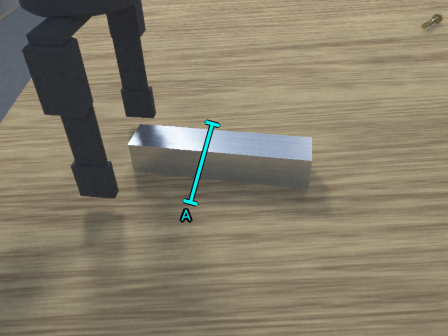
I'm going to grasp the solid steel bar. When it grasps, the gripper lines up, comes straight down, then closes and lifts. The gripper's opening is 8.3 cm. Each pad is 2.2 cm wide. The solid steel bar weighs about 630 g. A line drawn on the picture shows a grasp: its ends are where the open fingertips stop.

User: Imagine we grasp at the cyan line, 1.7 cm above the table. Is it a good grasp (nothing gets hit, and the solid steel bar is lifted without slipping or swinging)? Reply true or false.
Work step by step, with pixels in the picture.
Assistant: Open fingertips: (190, 202) and (212, 123)
Way in: clear.
The fingers overlap it by 0.9 cm from their tips.
Width at the pads: 2.5 cm
Once gripped, the pads press on it head-on.
Weight: about 630 g
Center of mass: (220, 155), 1.1 cm horizontally from the middle of where it's gripped
The pads can hold that.
Answer: true
